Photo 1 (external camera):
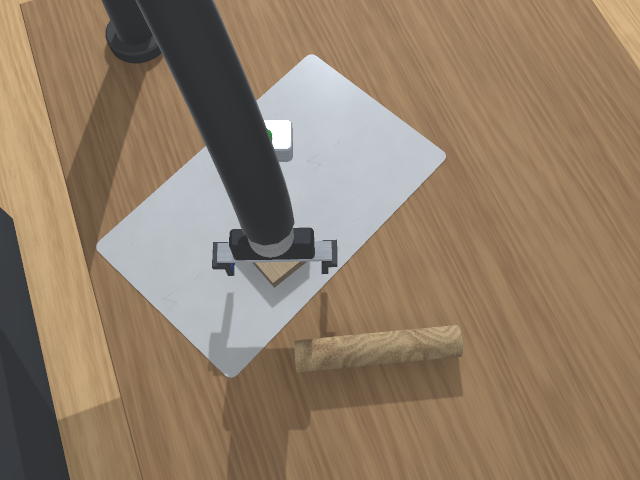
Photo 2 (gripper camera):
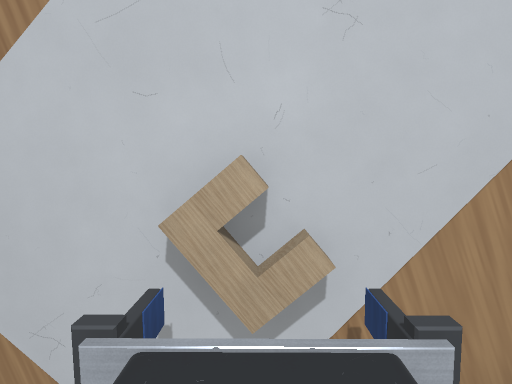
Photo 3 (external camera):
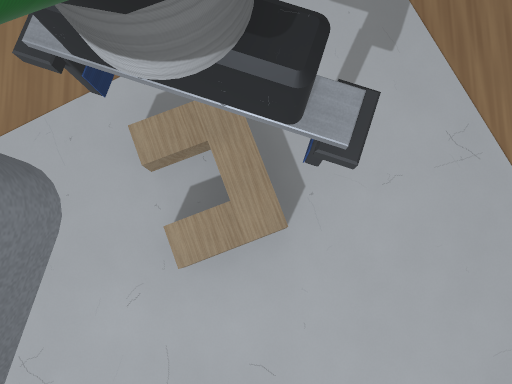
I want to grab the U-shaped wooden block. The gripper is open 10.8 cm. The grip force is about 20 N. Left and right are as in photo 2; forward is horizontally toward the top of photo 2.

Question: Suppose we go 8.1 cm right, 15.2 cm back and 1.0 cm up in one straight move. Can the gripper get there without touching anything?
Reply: No.
